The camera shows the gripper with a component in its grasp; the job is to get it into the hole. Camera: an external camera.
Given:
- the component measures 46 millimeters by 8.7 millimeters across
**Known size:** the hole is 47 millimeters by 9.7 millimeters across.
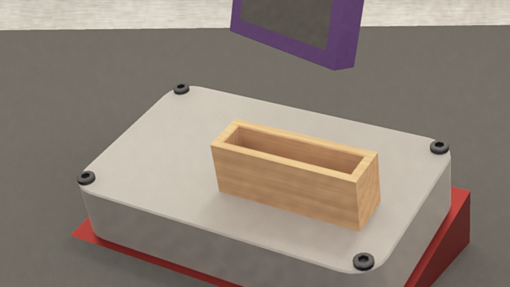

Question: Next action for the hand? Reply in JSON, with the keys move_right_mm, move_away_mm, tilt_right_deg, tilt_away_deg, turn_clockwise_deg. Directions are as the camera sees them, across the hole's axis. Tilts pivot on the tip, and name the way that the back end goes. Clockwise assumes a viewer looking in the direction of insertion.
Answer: {"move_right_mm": -3.0, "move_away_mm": -6.2, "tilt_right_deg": -14, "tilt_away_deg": -15, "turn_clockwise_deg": -17}
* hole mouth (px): (291, 148)
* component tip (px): (288, 48)
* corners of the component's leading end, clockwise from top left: (229, 31), (249, 28), (353, 67), (334, 71)
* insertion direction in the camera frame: [0.13, 0.80, 0.59]
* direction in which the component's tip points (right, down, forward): [-0.11, 0.93, 0.35]
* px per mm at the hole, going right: 3.1
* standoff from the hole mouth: 33.6 mm
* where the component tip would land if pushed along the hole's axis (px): (299, 136)
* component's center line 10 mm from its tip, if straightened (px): (285, 20)
